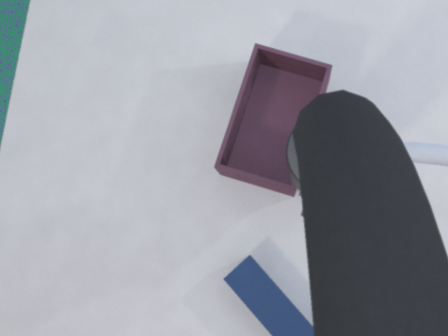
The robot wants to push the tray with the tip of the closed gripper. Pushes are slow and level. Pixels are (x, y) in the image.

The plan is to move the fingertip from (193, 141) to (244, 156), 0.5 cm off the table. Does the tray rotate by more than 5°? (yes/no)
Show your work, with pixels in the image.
In the image, it goes mostly right.
The center of mass is at (275, 122).
The push's line passes below the center of mass.
Pushing right, below the center of mass, turns it counterclockwise.
Answer: yes
